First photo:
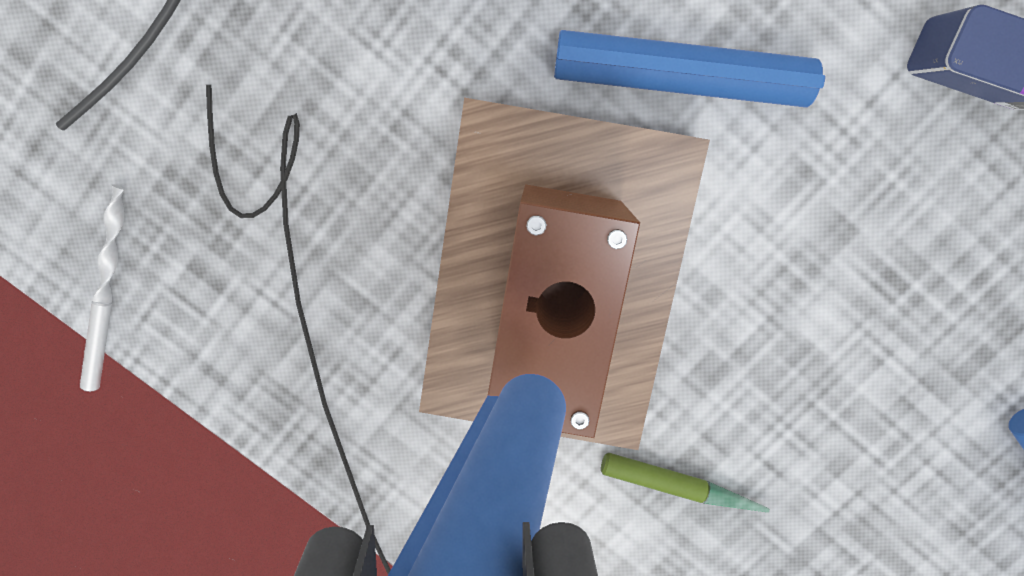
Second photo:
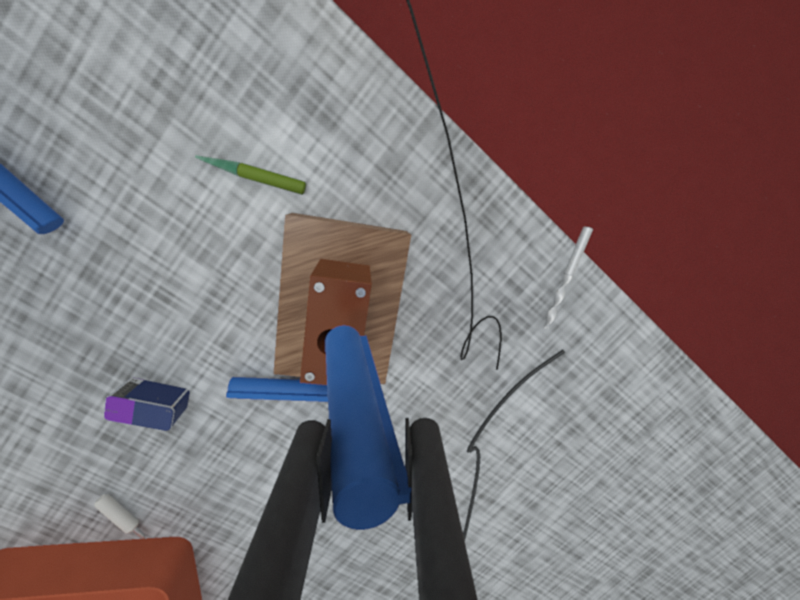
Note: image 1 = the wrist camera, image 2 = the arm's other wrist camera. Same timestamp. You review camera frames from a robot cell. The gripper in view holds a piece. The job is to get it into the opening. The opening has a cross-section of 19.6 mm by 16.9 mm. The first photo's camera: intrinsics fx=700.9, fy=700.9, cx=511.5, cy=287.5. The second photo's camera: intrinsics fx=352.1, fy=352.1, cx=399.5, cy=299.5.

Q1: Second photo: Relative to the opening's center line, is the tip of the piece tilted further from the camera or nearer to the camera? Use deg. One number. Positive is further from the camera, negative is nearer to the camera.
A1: -1
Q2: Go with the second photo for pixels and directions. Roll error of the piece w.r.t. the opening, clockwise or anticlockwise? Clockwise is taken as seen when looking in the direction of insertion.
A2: anticlockwise
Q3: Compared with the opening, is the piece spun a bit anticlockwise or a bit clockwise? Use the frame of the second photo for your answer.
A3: anticlockwise
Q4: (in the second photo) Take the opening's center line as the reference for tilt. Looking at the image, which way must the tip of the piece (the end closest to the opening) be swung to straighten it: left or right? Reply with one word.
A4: right
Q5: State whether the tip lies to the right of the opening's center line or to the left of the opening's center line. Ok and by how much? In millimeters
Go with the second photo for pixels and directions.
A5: right, 5.7 mm
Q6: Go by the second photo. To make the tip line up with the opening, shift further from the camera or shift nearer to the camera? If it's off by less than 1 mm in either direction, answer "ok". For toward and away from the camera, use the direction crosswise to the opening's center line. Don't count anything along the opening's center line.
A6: further
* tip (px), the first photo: (532, 405)
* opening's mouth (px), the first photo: (565, 310)
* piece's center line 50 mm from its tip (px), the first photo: (495, 507)
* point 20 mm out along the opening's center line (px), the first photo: (567, 331)
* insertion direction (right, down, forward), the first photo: [0.05, -0.24, 0.97]
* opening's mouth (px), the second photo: (331, 342)
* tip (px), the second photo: (343, 341)
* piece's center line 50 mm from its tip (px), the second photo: (352, 404)
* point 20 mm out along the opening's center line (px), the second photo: (328, 358)
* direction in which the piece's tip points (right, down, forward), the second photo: [-0.21, -0.33, 0.92]
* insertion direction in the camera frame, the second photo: [-0.10, -0.30, 0.95]
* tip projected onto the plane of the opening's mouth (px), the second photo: (346, 317)
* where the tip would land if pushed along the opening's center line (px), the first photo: (534, 359)
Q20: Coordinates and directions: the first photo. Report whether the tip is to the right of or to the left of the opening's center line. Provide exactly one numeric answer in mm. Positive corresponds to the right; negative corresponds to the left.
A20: -9.3
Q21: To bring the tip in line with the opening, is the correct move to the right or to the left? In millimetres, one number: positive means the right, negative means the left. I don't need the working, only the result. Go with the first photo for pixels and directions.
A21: 9.3
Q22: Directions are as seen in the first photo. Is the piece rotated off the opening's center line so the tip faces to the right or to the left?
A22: right
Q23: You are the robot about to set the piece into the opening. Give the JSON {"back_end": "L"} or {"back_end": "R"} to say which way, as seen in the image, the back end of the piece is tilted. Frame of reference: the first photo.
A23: {"back_end": "L"}
